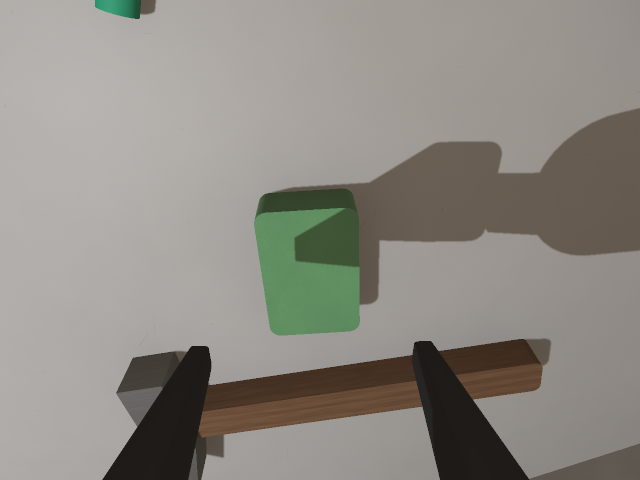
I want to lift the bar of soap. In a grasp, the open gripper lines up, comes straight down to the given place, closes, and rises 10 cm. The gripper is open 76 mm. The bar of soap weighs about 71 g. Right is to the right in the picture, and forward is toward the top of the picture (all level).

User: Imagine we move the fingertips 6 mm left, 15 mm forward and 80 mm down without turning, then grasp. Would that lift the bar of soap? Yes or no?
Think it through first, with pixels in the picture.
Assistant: Open fingertips: (225, 220) and (371, 218)
Their height above the table: 6 mm
Way in: clear.
The fingers overlap it by 16 mm from their tips.
Width at the pads: 51 mm
Once gripped, the pads press on it head-on.
Weight: about 71 g
Center of mass: (310, 265), 26 mm horizontally from the middle of where it's gripped
The pads can hold that.
Answer: Yes
